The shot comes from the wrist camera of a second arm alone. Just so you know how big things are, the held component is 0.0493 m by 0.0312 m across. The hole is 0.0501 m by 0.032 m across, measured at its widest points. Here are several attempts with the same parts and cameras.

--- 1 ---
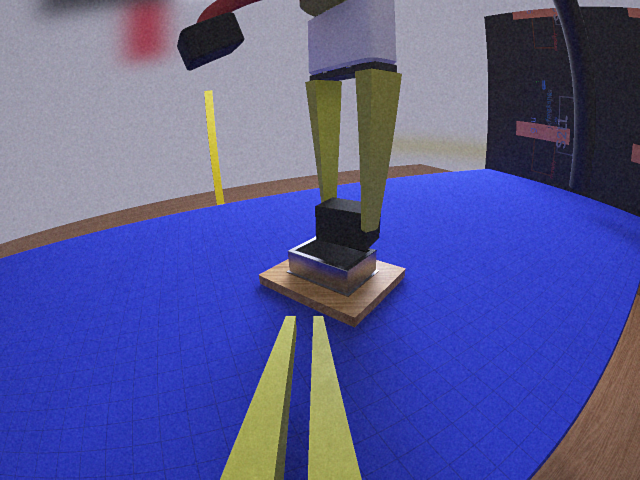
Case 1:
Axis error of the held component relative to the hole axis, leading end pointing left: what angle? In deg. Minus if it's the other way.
1
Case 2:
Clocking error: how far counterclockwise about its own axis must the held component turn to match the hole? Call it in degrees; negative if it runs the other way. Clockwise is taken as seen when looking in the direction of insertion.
-8
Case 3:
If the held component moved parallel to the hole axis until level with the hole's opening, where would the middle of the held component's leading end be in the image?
(348, 240)
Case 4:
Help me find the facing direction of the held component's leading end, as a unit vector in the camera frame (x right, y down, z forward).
[0.02, 0.91, 0.41]
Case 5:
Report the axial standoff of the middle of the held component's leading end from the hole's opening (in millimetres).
1.6 mm

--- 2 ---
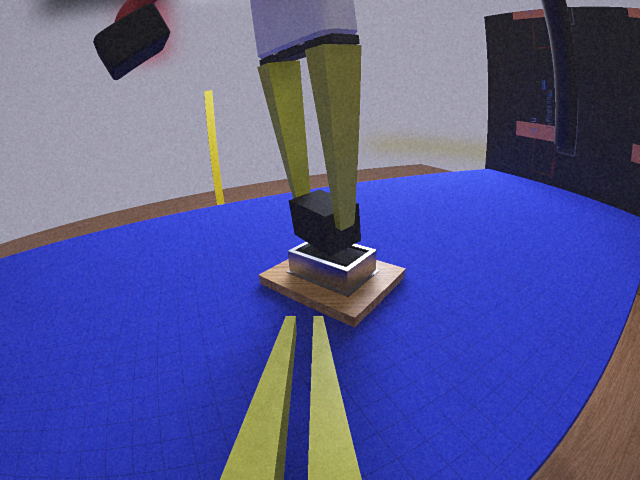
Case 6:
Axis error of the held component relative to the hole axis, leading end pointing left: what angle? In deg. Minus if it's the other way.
-4
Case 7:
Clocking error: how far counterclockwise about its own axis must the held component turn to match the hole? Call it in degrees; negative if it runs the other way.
15
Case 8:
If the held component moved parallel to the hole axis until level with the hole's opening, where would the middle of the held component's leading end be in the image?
(327, 253)
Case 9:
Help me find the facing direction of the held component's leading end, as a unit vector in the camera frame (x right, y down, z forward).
[0.12, 0.86, 0.49]
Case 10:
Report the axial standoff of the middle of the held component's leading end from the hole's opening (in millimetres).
13.9 mm

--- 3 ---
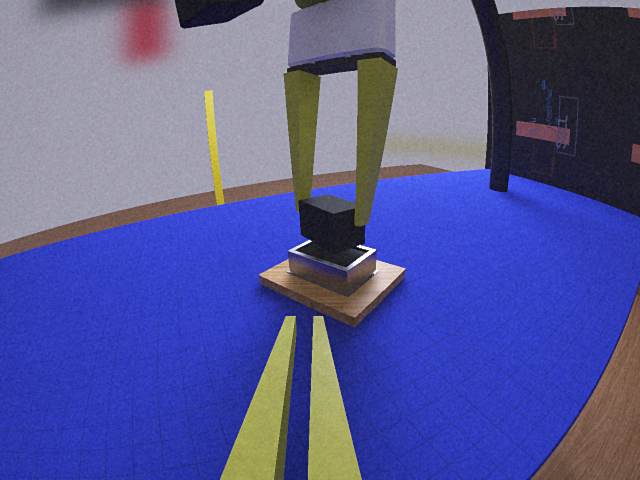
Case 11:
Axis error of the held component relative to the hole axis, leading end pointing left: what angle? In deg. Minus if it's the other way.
0
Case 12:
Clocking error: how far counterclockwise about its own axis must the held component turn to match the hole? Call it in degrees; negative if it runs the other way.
17
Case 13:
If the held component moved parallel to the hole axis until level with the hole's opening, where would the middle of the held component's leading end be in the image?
(331, 249)
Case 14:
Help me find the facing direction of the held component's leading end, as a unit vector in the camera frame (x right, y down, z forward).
[0.04, 0.92, 0.40]
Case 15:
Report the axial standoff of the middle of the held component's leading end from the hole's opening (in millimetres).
8.9 mm

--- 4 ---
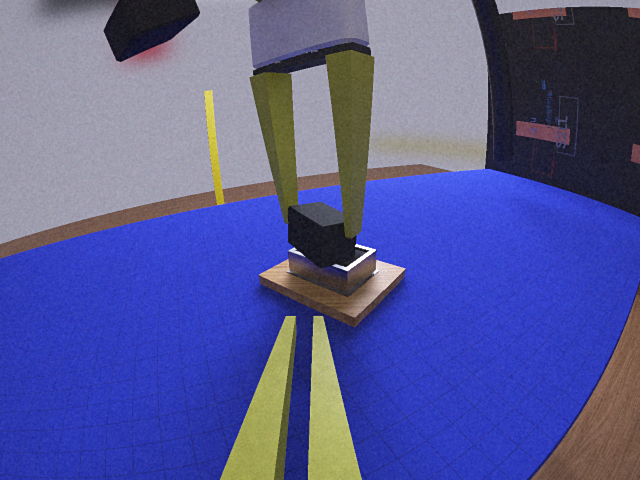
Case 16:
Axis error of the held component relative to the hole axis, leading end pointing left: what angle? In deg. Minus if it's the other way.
5
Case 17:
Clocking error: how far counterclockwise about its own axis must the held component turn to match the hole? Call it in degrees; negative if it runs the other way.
18
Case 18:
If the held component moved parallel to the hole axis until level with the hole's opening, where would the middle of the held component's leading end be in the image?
(319, 258)
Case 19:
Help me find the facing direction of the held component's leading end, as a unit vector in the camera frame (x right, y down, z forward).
[-0.05, 0.91, 0.41]
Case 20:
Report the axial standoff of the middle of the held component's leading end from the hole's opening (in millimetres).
6.6 mm

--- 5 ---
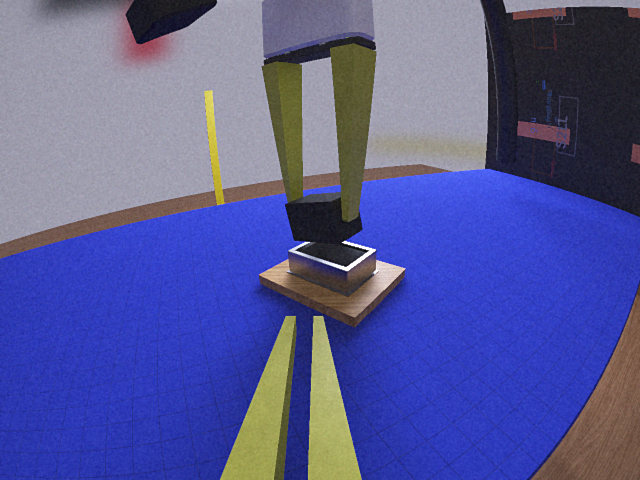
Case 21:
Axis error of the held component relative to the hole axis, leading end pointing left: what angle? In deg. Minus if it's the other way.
-10
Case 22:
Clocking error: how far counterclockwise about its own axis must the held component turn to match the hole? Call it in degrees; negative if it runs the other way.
2
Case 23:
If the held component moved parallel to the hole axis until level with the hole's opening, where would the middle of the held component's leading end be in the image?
(328, 252)
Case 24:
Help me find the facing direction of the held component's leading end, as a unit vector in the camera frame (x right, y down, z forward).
[0.21, 0.93, 0.30]
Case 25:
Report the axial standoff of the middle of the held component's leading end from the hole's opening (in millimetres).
15.4 mm

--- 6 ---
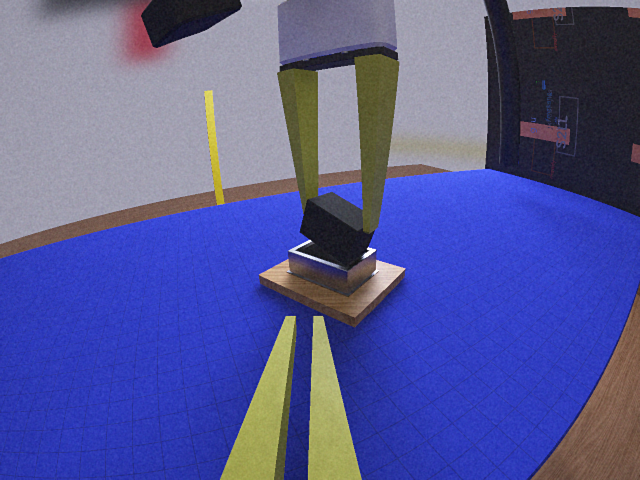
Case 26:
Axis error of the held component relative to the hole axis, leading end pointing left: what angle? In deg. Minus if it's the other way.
16
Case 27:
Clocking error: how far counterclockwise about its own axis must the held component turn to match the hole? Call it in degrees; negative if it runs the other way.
1
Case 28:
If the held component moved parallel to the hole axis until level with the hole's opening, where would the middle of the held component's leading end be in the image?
(333, 251)
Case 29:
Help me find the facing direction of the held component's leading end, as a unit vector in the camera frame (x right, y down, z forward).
[-0.23, 0.79, 0.57]
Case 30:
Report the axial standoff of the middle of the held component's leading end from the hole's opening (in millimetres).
8.5 mm

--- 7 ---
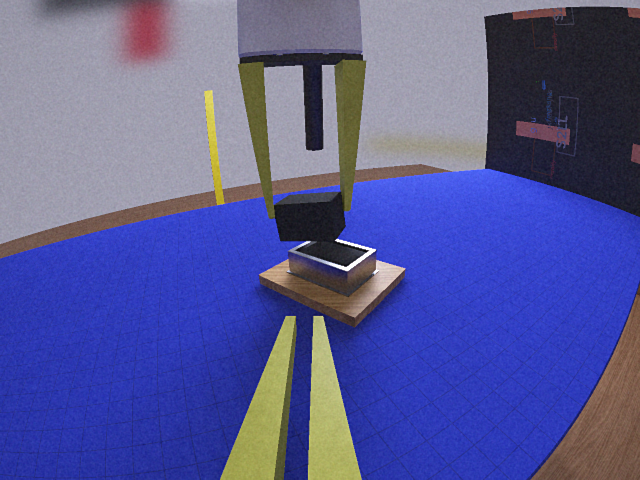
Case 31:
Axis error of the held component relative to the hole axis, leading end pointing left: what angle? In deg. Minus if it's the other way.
-6
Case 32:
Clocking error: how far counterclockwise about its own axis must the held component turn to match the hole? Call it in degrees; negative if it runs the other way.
-19
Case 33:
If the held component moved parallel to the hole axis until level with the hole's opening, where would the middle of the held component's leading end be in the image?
(314, 247)
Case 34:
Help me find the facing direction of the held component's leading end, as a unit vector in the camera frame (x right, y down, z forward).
[0.15, 0.91, 0.37]
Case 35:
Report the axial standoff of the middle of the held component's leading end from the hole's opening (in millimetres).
12.6 mm

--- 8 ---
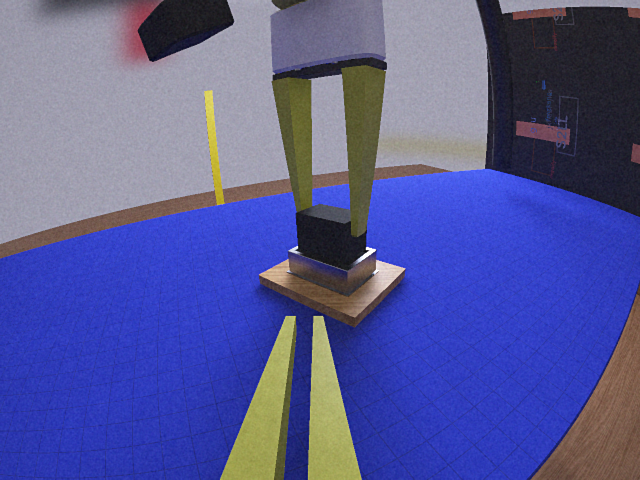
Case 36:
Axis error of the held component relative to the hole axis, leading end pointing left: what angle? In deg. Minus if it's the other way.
0
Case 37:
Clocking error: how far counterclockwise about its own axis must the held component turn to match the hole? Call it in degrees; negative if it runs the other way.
0
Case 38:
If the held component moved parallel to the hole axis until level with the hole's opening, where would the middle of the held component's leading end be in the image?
(331, 250)
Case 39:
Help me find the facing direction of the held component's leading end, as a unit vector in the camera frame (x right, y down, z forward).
[0.04, 0.92, 0.40]
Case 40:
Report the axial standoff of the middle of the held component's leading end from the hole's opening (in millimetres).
1.4 mm
